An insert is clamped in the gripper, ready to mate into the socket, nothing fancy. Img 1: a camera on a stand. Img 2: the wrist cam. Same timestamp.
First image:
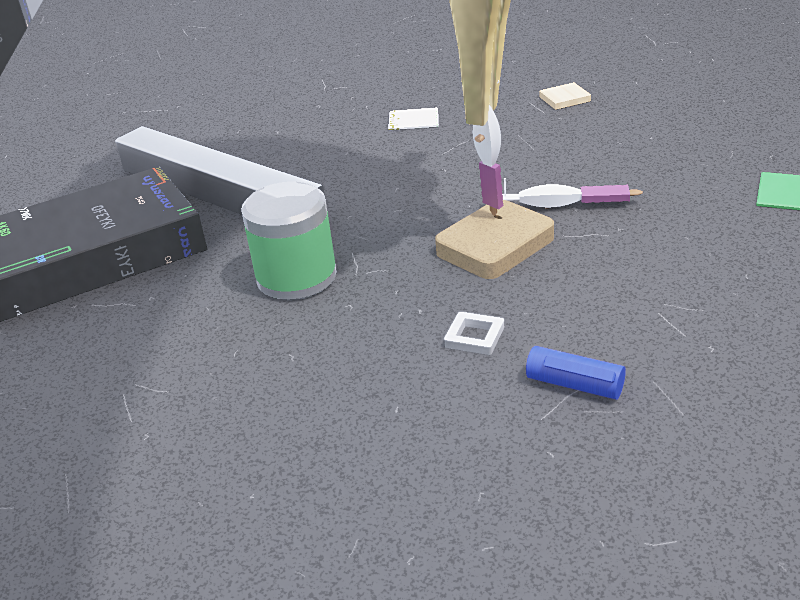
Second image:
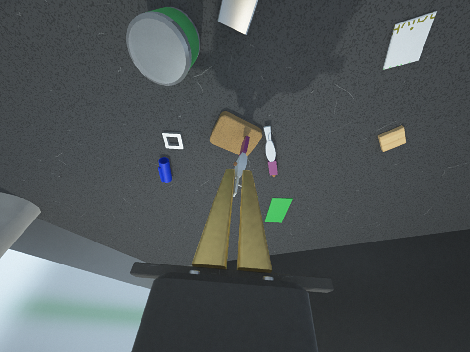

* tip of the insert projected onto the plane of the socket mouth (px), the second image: x=246, y=136
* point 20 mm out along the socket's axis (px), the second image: x=245, y=150
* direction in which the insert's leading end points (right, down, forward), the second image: [0.16, -0.71, 0.68]
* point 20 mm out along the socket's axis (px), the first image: x=496, y=178
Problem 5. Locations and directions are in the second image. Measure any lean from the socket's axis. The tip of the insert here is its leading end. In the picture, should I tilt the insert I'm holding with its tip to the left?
Yes
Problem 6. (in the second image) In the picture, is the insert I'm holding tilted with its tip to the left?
No
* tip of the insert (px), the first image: x=494, y=214
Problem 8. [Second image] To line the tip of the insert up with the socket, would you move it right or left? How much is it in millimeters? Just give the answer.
1.3 mm left
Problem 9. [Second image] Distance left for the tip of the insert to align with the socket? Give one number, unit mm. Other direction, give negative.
+1.3
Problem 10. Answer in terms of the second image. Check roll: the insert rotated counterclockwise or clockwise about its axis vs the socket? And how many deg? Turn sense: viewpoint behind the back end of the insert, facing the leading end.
Unclear from this view: probably between 15° clockwise and 32° counterclockwise. A closer look or another angle would help.
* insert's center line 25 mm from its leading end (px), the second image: x=243, y=151
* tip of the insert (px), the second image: x=246, y=136
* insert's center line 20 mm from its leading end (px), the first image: x=490, y=179
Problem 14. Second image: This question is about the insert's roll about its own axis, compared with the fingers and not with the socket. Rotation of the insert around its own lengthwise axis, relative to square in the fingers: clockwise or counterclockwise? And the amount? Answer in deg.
Can't tell exactly from this view: probably between 61° clockwise and 14° clockwise. A closer look or another angle would help.
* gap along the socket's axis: 0.2 mm
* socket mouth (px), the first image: x=498, y=217
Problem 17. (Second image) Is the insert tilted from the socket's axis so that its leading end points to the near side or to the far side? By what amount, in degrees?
1° to the far side
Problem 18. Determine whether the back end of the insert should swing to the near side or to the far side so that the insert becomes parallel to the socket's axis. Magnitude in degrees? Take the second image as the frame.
1° to the far side
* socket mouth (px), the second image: x=245, y=138
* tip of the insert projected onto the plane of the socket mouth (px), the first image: x=494, y=215
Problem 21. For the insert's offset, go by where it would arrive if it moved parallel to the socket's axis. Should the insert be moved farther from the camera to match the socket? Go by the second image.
Yes
